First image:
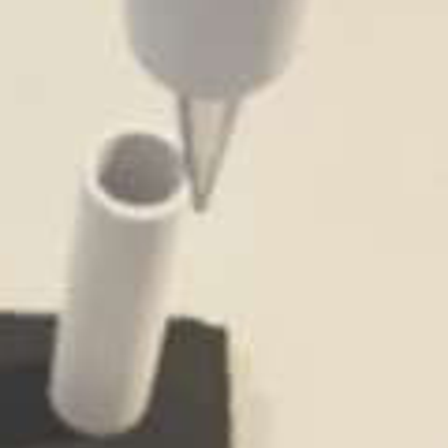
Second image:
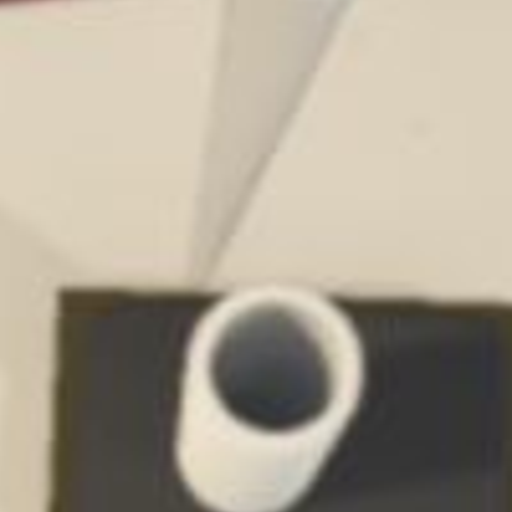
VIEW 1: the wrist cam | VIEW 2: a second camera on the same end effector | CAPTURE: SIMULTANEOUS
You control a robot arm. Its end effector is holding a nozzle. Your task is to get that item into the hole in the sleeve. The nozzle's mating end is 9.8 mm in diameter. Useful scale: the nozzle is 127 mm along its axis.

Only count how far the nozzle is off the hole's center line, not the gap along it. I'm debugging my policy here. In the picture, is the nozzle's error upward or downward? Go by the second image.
Upward
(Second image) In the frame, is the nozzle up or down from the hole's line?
It's up from the line in the frame.
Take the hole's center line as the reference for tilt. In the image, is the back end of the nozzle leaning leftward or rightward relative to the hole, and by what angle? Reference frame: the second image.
Rightward, 7°
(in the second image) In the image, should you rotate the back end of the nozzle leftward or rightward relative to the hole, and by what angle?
Leftward, 7°
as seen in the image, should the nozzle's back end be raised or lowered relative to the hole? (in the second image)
it should be lowered.
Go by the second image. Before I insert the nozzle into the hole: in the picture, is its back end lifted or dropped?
Lifted
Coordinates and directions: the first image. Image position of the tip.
(199, 205)
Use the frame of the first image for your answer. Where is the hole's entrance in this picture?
(139, 169)
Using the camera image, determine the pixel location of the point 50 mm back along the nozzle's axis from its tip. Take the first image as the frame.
(214, 31)
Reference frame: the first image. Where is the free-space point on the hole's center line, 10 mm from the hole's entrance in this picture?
(148, 118)
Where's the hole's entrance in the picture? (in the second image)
(275, 367)
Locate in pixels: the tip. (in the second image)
(198, 275)
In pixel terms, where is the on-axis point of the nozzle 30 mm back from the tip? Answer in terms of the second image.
(257, 85)
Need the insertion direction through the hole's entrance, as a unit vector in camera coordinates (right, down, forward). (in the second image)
[0.00, 0.17, 0.99]
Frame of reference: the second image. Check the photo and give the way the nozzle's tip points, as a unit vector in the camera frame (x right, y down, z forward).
[-0.13, 0.44, 0.89]
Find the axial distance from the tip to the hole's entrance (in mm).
2.7 mm
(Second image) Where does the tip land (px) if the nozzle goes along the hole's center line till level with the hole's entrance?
(197, 281)
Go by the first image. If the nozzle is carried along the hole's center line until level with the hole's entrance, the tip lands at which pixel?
(196, 218)
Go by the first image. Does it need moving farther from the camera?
Yes.
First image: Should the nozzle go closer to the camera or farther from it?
Farther
